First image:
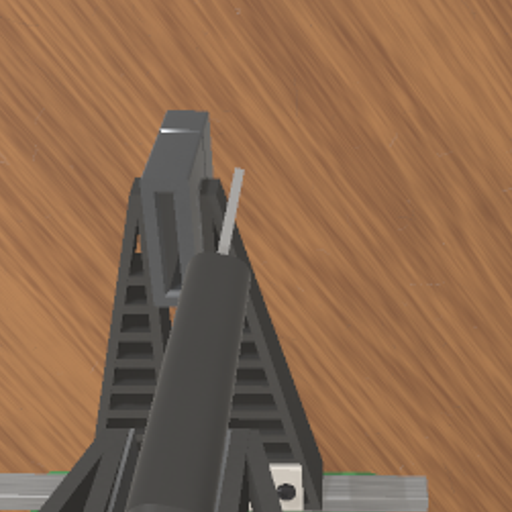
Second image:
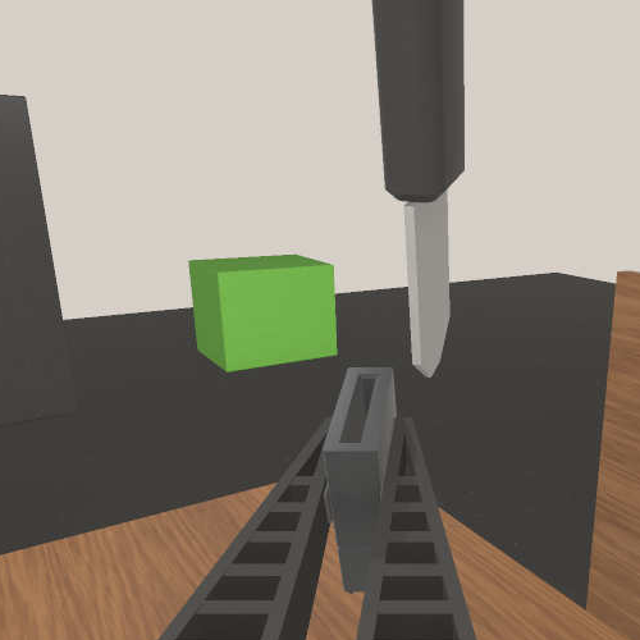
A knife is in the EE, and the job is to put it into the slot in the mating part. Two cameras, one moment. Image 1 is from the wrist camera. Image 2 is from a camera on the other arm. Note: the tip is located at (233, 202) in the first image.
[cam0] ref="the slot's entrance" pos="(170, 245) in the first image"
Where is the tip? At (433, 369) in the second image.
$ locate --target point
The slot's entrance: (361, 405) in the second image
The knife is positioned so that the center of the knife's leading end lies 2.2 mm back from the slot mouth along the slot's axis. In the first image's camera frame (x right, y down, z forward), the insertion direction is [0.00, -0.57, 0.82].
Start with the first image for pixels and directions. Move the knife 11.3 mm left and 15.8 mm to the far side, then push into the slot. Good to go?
Not yet. Twist the knife 13° counterclockwise, as seen from its tail end. Then make that move, and guide it straight in.
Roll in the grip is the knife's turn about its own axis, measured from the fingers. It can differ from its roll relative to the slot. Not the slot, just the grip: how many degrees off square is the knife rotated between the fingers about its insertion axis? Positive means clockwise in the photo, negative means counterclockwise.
13°
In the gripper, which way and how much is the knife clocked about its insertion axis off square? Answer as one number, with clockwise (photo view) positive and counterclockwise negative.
13°
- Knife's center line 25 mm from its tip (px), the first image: (222, 257)
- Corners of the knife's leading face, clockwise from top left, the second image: (435, 360), (439, 361), (430, 377), (426, 377)
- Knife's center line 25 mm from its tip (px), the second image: (429, 268)
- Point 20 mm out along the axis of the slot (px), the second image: (352, 323)
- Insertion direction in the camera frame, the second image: [0.00, 0.85, 0.53]
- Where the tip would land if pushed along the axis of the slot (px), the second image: (433, 377)
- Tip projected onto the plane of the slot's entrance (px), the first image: (234, 198)
